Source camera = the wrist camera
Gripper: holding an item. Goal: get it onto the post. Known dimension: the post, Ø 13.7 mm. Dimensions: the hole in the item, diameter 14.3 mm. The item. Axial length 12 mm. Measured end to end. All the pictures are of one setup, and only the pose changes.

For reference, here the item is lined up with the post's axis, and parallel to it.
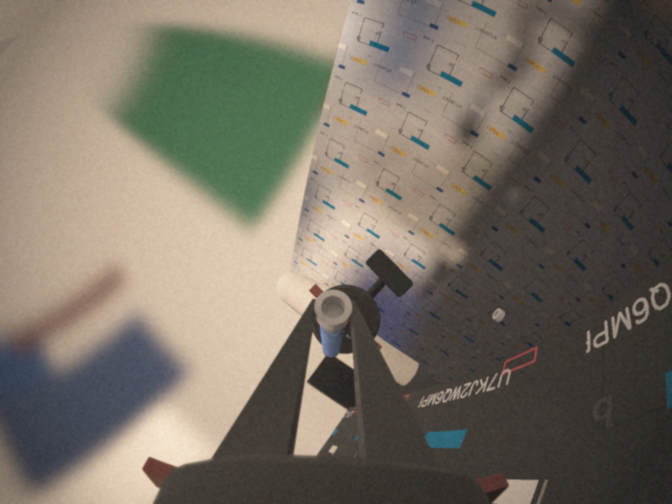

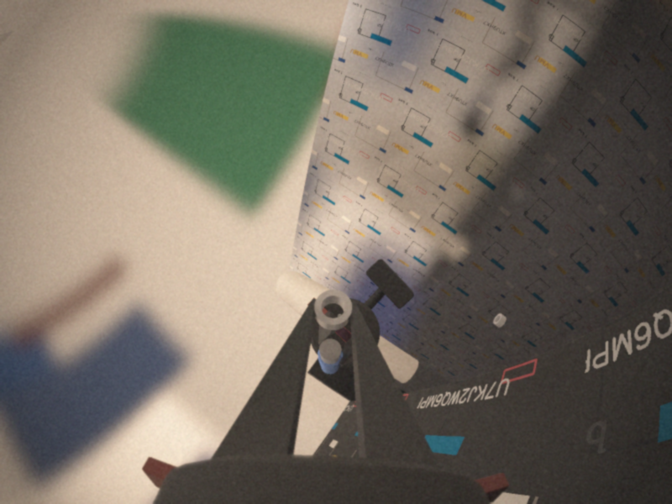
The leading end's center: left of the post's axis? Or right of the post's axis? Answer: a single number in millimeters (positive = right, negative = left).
1.5
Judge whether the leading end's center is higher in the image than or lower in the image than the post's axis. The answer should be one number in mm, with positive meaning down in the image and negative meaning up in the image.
-22.6
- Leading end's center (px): (332, 313)
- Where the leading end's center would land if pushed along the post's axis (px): (332, 314)
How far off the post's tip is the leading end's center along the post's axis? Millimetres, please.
Can't tell exactly when looking along the axis: roughly 0 to 9 mm. A look from the side would help.

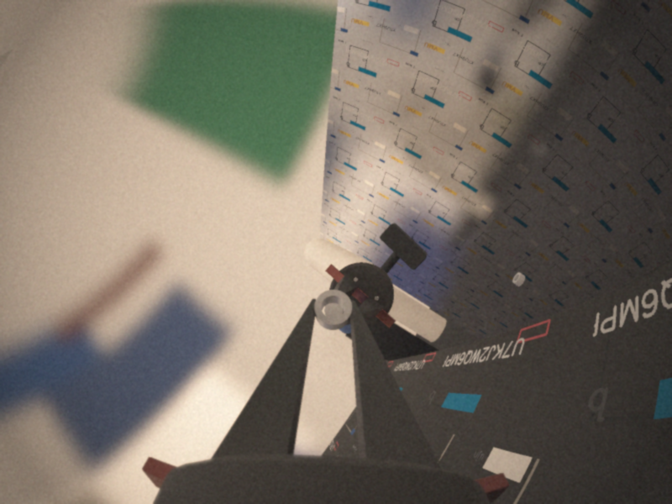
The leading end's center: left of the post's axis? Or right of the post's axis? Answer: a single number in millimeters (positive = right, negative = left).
2.4
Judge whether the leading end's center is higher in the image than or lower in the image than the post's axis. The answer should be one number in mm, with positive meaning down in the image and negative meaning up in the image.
5.4
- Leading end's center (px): (332, 313)
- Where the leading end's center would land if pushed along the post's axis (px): (337, 317)
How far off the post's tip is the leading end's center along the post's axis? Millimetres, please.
Can't tell exactly when looking along the axis: roughly 8 to 28 mm. A look from the side would help.

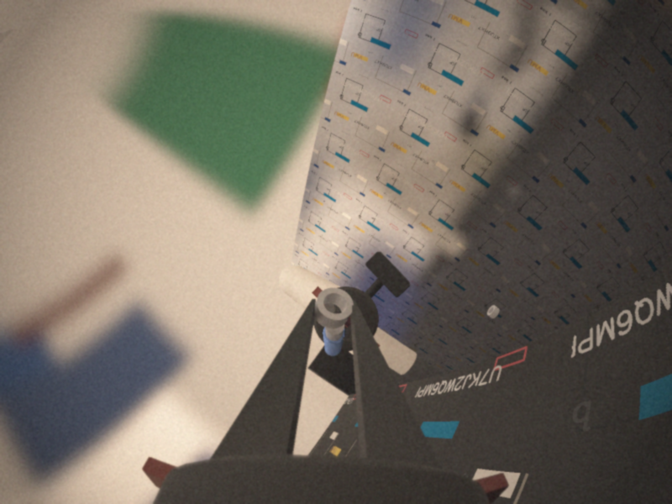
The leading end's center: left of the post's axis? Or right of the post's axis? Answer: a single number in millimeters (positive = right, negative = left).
-2.9
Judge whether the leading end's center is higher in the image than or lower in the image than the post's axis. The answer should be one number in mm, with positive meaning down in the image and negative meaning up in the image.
-2.3
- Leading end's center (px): (330, 312)
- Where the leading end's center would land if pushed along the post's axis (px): (330, 322)
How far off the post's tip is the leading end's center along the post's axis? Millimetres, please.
Can't tell exactly when looking along the axis: roughly 10 to 31 mm. A look from the side would help.

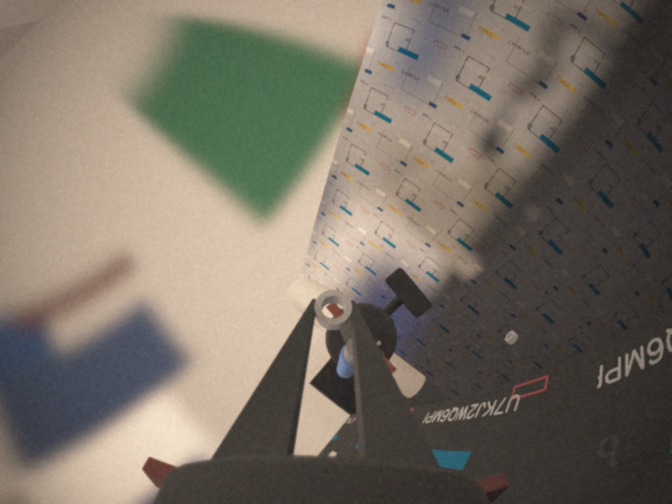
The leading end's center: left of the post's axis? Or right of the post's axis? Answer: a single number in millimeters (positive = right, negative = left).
-18.9
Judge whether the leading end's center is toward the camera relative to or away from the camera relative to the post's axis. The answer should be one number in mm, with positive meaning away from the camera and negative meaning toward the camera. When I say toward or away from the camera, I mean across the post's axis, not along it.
18.2
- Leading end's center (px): (332, 313)
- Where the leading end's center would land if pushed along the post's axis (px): (332, 313)
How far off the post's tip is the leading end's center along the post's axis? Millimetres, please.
Can't tell exactly when looking along the axis: roughly 0 to 5 mm. A look from the side would help.

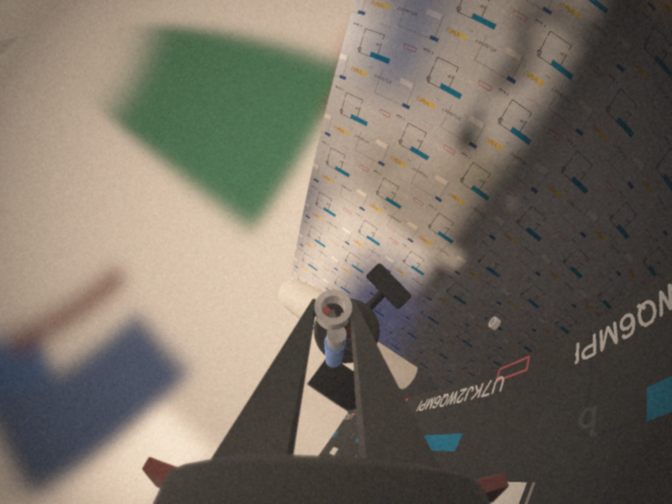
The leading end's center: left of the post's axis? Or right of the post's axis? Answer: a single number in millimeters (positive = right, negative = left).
-3.4
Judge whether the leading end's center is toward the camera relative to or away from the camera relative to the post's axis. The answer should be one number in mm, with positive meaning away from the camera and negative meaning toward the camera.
6.9
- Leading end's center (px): (332, 313)
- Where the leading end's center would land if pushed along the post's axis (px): (332, 324)
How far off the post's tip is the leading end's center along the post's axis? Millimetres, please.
Can't tell exactly when looking along the axis: roughly 9 to 29 mm. A look from the side would help.

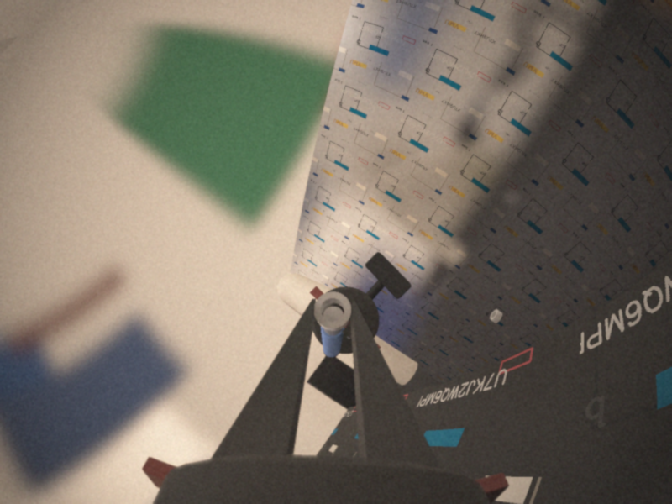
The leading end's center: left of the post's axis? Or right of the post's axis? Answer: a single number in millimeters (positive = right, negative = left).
0.0
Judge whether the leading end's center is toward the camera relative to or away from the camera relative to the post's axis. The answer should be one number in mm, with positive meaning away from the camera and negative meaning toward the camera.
-1.5
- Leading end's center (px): (333, 313)
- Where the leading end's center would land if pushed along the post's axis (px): (333, 318)
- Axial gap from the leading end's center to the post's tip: 9.3 mm
